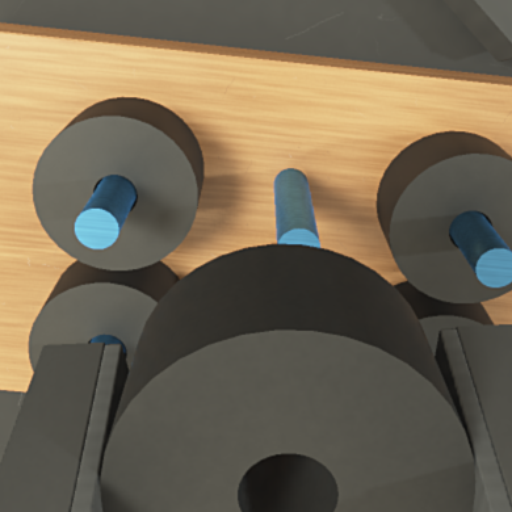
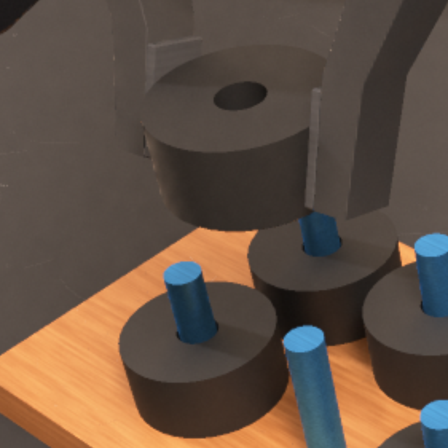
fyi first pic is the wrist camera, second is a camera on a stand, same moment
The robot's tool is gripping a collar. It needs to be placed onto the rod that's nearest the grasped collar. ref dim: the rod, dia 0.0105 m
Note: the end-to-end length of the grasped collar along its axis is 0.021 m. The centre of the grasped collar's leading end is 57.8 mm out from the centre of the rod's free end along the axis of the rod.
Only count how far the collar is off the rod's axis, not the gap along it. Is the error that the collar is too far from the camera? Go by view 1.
No
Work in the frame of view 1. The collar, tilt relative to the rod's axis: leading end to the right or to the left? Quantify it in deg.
0°
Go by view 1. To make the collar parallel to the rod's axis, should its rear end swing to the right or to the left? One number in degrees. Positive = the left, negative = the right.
0
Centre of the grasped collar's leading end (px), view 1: [282, 378]
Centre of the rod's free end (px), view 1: [298, 248]
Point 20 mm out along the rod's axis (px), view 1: [304, 293]
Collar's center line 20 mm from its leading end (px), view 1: [287, 488]
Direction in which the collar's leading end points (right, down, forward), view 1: [0.00, -0.24, 0.97]
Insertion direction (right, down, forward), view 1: [0.00, -0.24, 0.97]
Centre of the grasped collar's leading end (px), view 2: [257, 174]
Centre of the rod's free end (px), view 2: [303, 339]
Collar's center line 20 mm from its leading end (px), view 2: [241, 99]
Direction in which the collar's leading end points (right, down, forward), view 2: [0.10, 0.76, 0.64]
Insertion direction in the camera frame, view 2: [0.10, 0.76, 0.64]
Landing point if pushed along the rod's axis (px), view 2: [299, 365]
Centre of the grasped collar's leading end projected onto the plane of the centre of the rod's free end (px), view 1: [274, 215]
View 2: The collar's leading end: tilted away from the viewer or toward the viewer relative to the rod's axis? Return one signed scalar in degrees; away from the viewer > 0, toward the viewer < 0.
0
